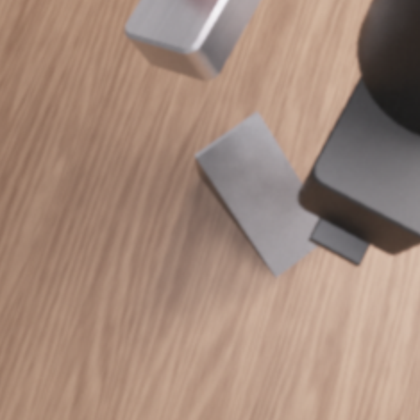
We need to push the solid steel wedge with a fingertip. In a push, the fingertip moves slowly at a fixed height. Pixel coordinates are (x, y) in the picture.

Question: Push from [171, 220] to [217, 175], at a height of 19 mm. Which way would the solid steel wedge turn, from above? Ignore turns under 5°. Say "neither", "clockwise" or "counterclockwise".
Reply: clockwise
